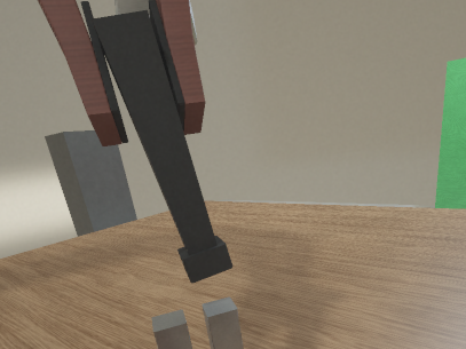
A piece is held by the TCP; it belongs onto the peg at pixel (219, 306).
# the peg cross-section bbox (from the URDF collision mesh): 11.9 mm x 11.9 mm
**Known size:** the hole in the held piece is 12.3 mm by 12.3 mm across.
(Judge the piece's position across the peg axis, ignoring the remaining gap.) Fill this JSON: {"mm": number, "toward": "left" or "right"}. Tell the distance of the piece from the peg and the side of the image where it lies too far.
{"mm": 1, "toward": "left"}
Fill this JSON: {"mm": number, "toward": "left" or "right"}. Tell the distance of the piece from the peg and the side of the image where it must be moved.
{"mm": 1, "toward": "right"}
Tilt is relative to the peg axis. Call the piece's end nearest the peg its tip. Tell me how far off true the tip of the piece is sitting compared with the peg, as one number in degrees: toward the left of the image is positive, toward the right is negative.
-9°
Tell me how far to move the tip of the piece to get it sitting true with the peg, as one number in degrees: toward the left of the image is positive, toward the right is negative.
9°
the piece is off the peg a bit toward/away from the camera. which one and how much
away, 10 mm
